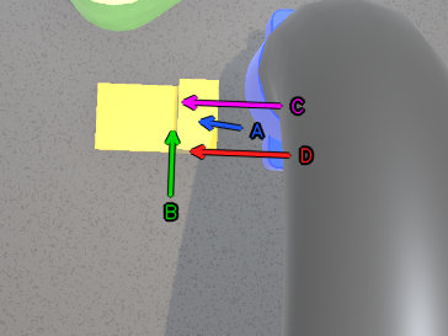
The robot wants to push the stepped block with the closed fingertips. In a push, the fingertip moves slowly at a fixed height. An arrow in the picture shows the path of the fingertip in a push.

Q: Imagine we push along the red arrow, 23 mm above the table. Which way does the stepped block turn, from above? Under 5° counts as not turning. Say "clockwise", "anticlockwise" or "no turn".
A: clockwise

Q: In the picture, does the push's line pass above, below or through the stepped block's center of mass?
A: Below it

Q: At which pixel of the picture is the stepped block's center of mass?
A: (174, 118)

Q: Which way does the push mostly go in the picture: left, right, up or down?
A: left

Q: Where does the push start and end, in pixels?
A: From (288, 155) to (193, 151)
